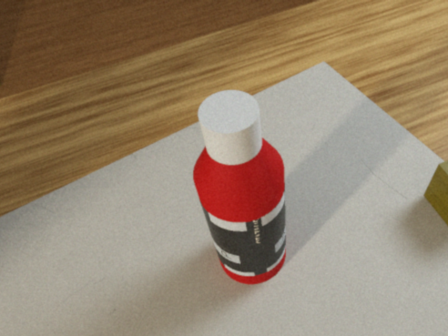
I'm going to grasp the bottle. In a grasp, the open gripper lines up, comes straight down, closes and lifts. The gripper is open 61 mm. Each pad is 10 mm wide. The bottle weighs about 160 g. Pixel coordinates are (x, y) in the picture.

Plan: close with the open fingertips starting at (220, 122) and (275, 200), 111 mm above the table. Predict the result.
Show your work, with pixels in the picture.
Way in: clear.
The fingers overlap it by 31 mm from their tips.
Width at the pads: 36 mm
Once gripped, the pads press on it about 30° from head-on.
Weight: about 160 g
Center of mass: (245, 209), 4 mm horizontally from the middle of where it's gripped
The pads can hold that.
Answer: It's held firmly, and lifts cleanly.
